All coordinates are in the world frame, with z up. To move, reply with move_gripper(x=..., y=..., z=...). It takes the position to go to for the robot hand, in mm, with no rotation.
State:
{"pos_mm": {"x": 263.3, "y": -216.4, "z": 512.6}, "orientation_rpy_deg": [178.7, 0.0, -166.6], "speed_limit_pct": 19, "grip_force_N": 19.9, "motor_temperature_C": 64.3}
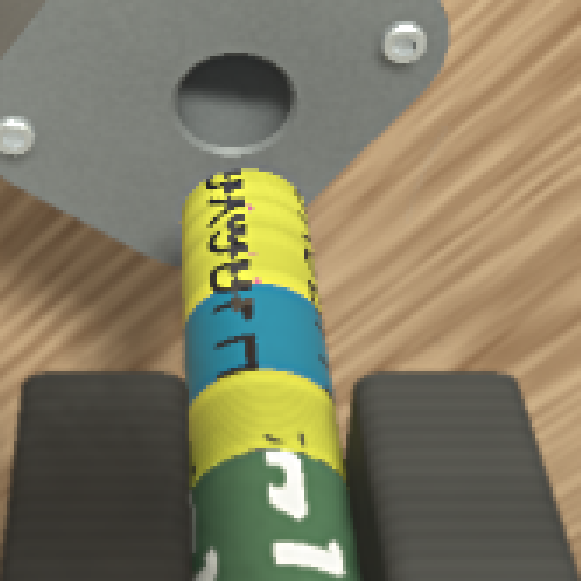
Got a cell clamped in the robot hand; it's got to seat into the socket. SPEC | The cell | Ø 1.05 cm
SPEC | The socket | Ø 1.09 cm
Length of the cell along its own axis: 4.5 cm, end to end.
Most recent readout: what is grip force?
19.9 N

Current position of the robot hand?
{"x": 263.3, "y": -216.4, "z": 512.6}
